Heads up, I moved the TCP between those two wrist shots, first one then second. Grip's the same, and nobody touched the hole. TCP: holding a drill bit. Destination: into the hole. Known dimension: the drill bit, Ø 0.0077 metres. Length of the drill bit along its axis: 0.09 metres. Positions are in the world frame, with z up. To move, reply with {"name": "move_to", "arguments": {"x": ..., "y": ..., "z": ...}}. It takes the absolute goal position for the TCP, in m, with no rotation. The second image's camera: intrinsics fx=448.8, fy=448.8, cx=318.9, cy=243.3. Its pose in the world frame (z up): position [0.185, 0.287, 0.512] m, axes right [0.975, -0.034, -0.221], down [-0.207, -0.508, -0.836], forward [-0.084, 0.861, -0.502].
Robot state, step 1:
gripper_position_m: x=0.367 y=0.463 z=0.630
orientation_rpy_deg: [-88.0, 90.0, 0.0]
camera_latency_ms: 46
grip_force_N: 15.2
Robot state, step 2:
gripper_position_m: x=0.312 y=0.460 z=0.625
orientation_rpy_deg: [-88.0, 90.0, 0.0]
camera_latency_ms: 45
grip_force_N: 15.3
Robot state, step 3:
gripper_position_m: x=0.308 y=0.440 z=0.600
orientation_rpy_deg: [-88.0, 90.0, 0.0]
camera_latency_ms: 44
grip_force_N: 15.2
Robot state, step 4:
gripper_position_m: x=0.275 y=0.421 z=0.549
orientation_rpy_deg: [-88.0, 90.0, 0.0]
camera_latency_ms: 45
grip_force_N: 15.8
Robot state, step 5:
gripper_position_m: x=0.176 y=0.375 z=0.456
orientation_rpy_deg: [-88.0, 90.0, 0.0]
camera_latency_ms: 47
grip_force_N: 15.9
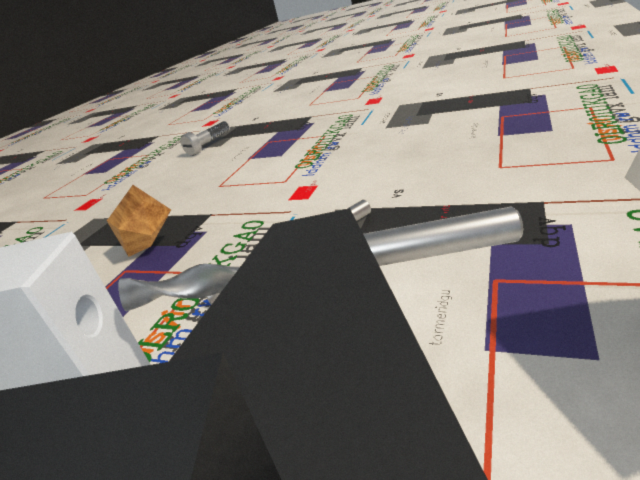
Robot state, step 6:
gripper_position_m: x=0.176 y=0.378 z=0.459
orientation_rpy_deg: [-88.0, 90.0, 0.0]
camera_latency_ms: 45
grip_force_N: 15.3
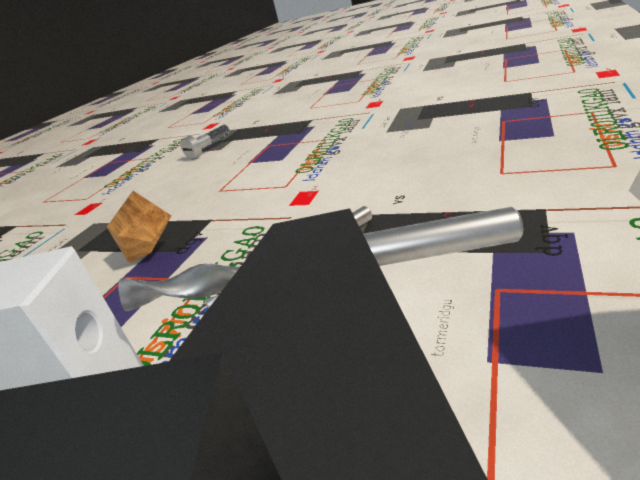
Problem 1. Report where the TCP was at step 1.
x=0.367 y=0.463 z=0.630

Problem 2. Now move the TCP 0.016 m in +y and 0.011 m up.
{"name": "move_to", "arguments": {"x": 0.176, "y": 0.394, "z": 0.470}}
